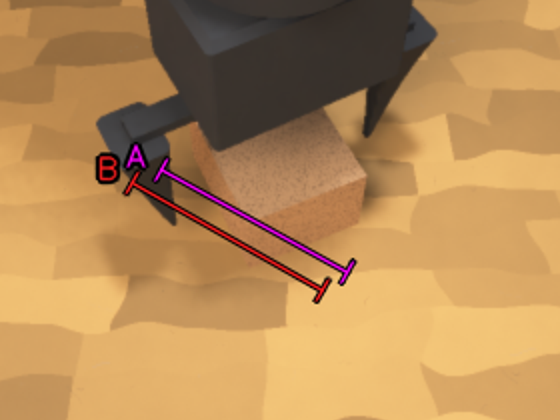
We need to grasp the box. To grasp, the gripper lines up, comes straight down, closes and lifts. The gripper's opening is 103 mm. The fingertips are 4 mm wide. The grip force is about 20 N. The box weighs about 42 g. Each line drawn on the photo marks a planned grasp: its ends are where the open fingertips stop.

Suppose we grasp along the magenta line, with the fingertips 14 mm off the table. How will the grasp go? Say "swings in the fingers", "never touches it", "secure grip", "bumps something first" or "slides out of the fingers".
slides out of the fingers
